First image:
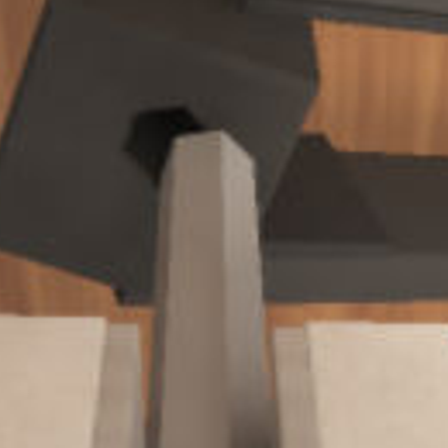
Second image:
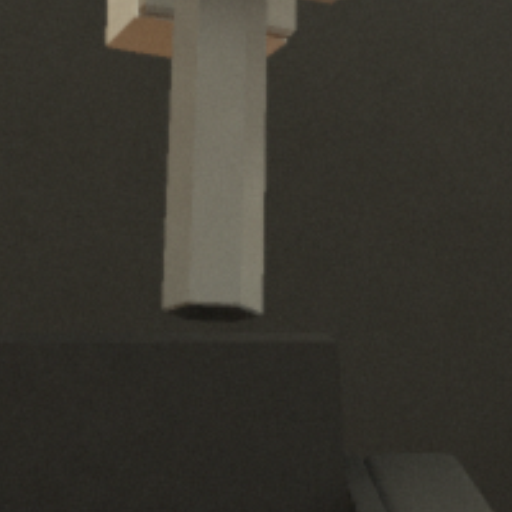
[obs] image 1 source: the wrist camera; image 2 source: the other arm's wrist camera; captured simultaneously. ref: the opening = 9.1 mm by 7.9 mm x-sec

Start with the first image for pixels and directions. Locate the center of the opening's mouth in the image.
[167, 146]
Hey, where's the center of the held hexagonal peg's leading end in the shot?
[207, 167]
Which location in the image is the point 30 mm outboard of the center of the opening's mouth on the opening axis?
[141, 429]
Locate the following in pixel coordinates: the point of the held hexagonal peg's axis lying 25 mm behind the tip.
[207, 392]
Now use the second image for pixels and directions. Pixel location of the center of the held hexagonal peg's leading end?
[212, 313]
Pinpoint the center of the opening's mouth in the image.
[195, 354]
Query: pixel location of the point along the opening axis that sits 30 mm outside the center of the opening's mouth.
[190, 36]
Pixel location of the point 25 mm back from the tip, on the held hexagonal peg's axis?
[219, 42]
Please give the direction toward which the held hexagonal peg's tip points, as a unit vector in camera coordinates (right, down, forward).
[-0.05, 0.92, -0.38]
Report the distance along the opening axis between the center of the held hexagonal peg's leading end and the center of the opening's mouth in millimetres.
2.9 mm
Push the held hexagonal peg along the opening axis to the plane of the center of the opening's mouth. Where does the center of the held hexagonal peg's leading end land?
[212, 347]
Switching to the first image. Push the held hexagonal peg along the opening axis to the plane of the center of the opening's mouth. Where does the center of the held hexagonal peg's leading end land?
[207, 147]
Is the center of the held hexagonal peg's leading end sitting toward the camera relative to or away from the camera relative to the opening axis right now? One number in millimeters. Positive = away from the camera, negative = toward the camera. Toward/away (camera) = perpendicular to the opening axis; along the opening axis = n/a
-0.3
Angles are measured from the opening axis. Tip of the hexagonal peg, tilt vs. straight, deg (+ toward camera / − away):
-2.6°
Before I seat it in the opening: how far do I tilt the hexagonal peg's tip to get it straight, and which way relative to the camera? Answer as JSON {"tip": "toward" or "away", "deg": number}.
{"tip": "toward", "deg": 2.6}
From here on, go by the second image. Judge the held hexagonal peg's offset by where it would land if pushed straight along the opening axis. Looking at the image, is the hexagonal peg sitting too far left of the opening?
No
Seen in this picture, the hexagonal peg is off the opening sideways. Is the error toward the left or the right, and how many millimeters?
Toward the right, 1.5 mm
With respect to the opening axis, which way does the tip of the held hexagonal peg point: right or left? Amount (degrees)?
left, 2.8°
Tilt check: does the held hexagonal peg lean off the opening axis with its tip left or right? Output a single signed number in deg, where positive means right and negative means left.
-2.8
